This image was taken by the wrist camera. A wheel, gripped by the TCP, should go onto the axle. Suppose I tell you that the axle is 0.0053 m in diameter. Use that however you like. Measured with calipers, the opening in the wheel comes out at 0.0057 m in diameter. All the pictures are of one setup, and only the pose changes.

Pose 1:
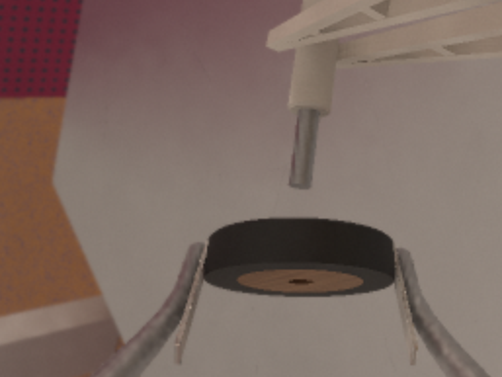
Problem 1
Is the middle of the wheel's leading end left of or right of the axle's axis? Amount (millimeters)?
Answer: Right, 2 mm
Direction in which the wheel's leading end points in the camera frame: [-0.01, -0.90, 0.43]

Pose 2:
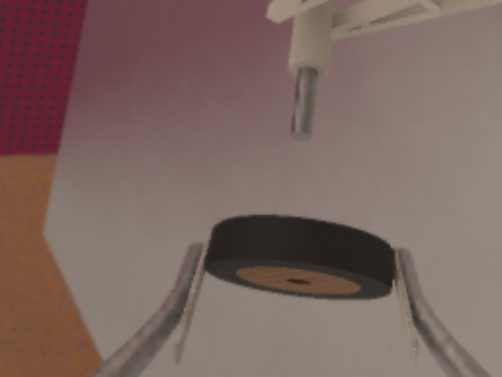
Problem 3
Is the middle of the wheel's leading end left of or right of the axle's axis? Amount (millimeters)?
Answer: Right, 4 mm
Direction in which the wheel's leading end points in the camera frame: [0.10, -0.89, 0.44]

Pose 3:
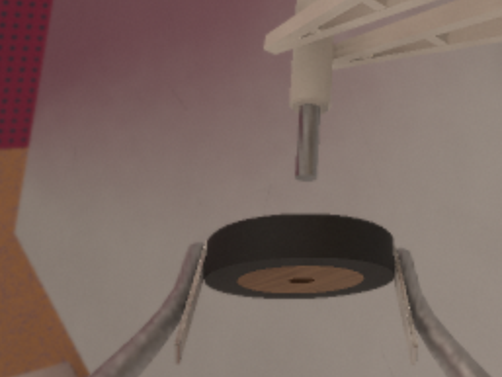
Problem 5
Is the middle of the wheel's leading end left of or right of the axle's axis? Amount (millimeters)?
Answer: 0 mm
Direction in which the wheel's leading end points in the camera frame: [-0.05, -0.89, 0.46]

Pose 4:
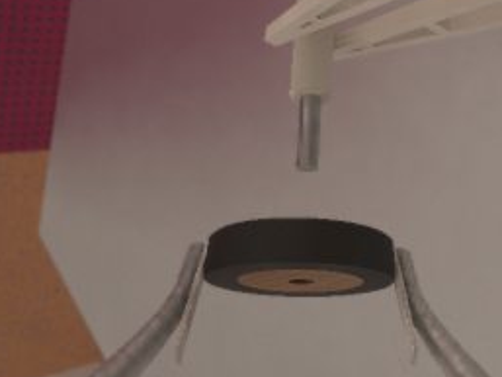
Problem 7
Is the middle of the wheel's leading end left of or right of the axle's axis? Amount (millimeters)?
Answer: 0 mm
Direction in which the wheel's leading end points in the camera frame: [-0.01, -0.90, 0.43]

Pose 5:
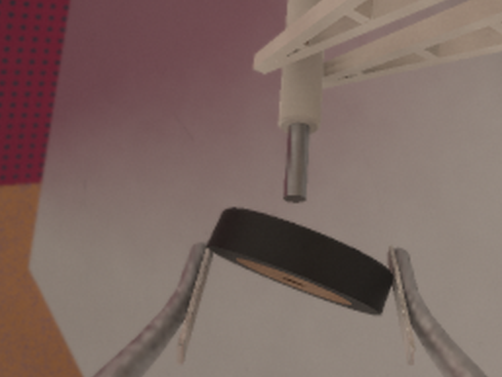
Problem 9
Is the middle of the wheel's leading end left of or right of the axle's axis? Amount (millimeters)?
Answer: Right, 4 mm
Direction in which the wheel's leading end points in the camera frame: [0.34, -0.87, 0.37]

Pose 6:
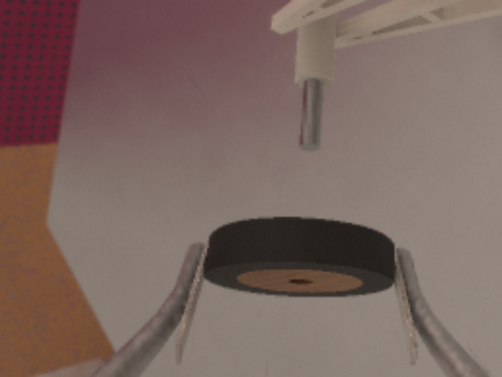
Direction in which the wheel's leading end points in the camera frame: [0.01, -0.90, 0.43]

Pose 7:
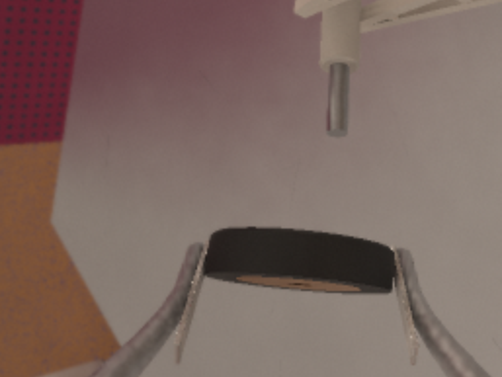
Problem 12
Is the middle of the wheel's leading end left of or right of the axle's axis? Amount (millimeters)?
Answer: Left, 7 mm
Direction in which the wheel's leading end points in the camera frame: [0.08, -0.94, 0.35]
